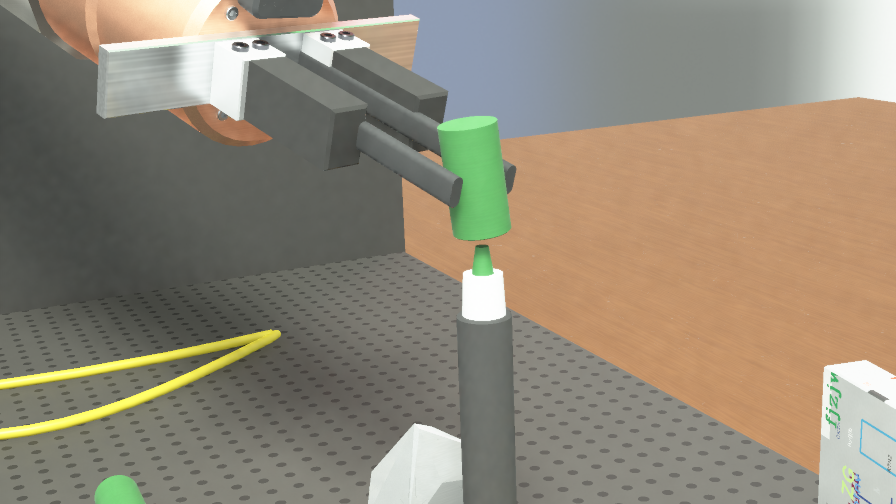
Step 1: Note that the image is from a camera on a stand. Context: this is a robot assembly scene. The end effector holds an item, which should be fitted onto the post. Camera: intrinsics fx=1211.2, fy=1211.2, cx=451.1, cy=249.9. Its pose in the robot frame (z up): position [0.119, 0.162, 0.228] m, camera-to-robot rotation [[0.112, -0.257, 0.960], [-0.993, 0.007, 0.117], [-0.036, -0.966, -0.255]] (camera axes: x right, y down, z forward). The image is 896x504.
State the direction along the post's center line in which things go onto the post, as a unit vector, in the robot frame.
[0.00, 0.00, -1.00]

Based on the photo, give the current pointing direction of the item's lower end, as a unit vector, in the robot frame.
[0.07, -0.10, -0.99]

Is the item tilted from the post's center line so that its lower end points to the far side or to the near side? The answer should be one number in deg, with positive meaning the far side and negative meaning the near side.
3.3

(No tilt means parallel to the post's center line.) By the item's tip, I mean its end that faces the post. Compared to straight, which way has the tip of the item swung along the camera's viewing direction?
Away from the camera

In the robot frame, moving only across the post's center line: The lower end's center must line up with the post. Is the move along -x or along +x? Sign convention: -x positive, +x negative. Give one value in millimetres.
2

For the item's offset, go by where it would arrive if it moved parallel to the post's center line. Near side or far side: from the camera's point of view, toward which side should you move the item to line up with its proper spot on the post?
Near side

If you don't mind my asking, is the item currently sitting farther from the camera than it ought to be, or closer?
farther

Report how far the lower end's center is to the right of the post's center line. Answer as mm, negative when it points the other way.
0

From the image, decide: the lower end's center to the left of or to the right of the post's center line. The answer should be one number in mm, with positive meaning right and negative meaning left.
0

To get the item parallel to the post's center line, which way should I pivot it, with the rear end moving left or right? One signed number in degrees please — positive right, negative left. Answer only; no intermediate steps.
5.9

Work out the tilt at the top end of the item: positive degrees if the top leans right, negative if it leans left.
-5.9°

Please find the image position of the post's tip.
(482, 246)

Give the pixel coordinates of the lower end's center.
(482, 231)

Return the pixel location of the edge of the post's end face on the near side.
(482, 247)

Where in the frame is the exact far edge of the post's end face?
(481, 244)

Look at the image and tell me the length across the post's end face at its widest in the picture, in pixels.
13 px

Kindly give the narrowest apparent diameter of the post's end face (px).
3 px

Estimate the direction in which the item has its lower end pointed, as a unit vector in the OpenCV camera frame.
[0.14, 0.94, 0.31]

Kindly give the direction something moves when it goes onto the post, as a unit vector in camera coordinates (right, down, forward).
[0.04, 0.97, 0.25]

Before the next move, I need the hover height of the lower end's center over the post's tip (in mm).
4 mm

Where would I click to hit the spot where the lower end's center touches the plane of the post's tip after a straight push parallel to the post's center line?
(482, 244)
